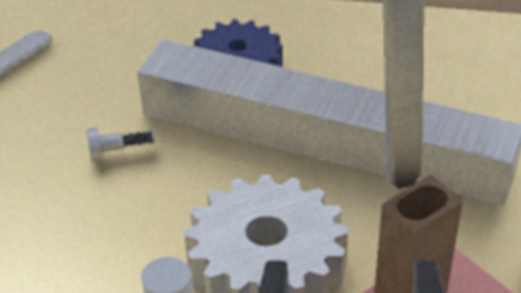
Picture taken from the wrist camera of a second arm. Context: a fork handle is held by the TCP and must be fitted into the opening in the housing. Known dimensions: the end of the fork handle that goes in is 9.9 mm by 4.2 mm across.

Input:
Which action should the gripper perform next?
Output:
Swing the fork handle's top 5° right, pivoting on its leading end. Twist it 21° counterclockwise, as seen from its top. Move the fork handle 5 mm right and 3 mm toward the camera. Then slide it straight in.
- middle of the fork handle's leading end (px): [404, 184]
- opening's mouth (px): [422, 202]
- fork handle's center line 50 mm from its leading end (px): [403, 25]
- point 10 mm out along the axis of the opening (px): [426, 174]
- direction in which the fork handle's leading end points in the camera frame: [0.05, 0.64, 0.77]
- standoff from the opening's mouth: 3 mm
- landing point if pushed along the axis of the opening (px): [403, 191]
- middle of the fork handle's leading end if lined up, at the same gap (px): [423, 195]
